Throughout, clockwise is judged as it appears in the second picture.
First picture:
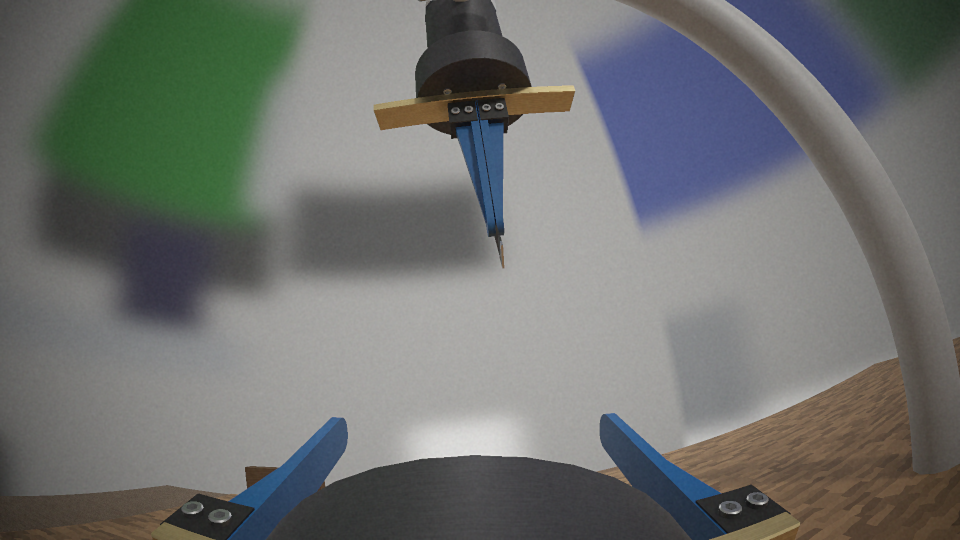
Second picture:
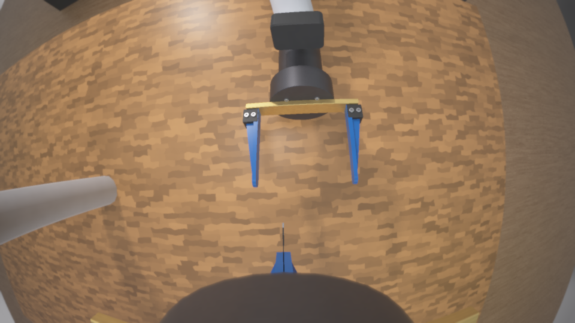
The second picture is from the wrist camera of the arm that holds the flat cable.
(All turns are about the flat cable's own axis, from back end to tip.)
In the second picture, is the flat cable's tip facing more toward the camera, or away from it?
Away
